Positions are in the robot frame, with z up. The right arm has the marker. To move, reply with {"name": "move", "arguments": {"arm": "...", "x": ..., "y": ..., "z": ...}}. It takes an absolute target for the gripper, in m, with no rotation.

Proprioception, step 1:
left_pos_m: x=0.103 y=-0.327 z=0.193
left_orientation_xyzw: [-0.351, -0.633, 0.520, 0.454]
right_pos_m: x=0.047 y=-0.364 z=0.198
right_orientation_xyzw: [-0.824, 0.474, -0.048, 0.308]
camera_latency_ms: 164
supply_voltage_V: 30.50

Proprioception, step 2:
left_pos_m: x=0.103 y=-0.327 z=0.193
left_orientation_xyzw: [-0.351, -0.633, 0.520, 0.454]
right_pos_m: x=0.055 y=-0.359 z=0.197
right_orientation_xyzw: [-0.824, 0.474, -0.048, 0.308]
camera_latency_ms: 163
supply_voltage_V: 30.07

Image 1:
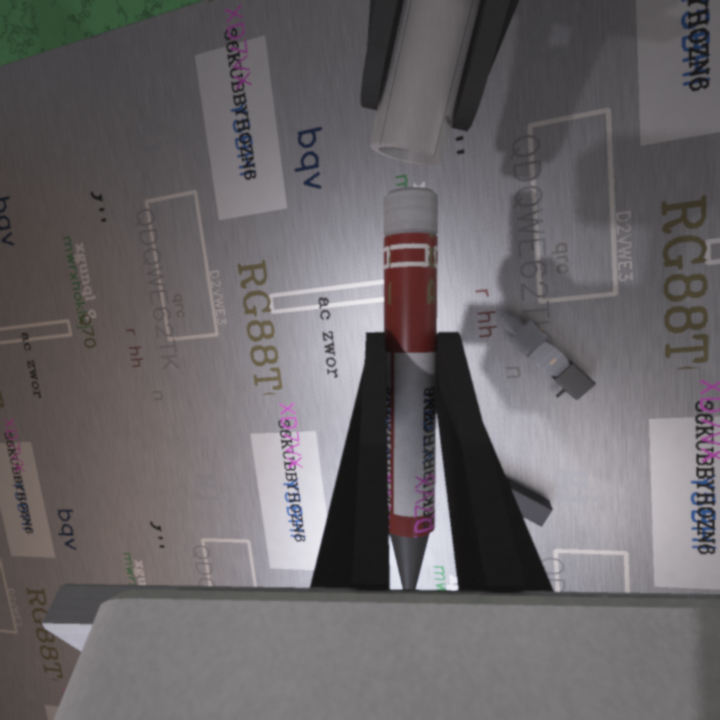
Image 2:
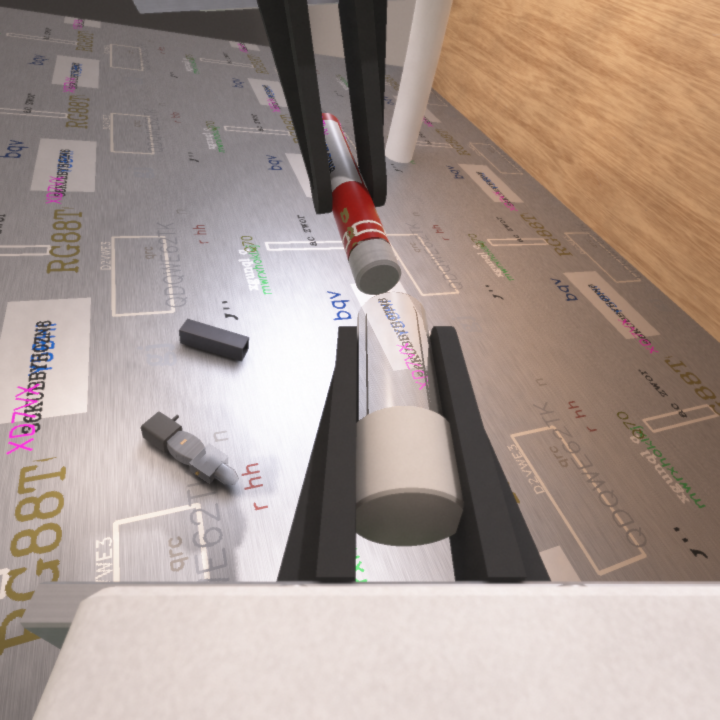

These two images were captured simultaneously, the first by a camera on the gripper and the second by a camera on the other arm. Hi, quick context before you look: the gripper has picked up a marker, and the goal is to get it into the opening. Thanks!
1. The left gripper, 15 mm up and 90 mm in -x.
{"name": "move", "arguments": {"arm": "left", "x": 0.013, "y": -0.327, "z": 0.208}}

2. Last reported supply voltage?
30.07 V

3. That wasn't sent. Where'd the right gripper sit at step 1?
x=0.047 y=-0.364 z=0.198
